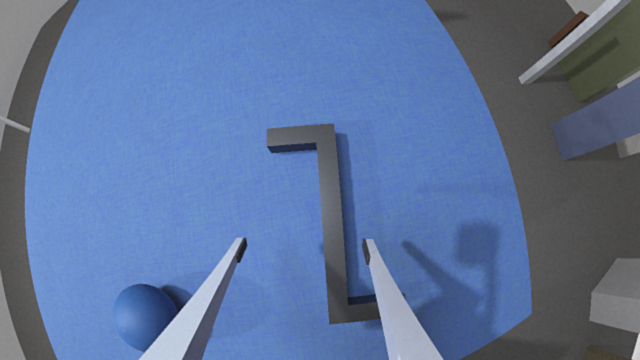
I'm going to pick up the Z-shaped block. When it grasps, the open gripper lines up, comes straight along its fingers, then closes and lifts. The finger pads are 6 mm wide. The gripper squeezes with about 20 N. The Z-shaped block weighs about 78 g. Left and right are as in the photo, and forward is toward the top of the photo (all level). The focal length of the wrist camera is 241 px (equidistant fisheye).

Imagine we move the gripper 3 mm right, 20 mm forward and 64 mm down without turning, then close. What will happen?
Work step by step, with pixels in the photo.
Open fingertips: (273, 212) and (352, 212)
Their height above the table: 11 mm
Way in: clear.
The fingers overlap it by 14 mm from their tips.
Width at the pads: 16 mm
Once gripped, the pads press on it about 5° from head-on.
Weight: about 78 g
Center of mass: (331, 224)
The pads can hold that.
Answer: It's held firmly, and lifts cleanly.
